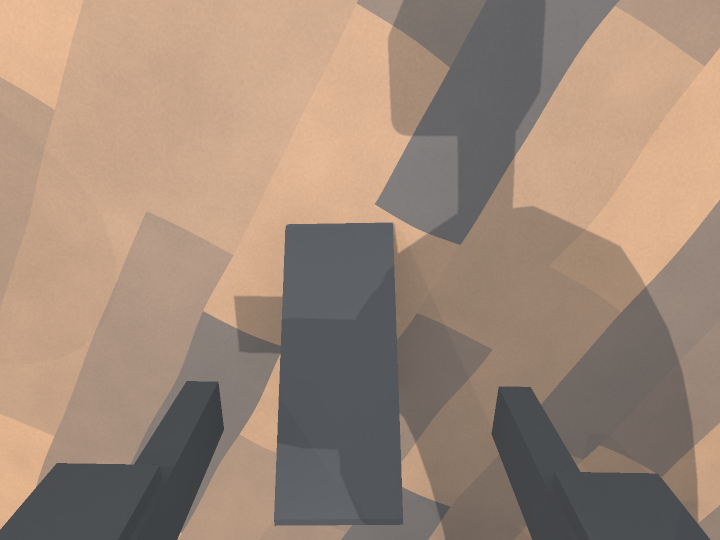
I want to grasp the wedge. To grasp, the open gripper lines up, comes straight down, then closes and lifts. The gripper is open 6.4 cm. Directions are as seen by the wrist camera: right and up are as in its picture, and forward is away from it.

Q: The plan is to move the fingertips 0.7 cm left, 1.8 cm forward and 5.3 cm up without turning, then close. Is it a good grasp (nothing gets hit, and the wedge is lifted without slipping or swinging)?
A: No.

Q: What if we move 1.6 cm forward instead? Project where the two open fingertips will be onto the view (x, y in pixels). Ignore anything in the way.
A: [240, 385] and [476, 389]

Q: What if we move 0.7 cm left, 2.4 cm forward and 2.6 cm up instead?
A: [225, 289] and [445, 293]
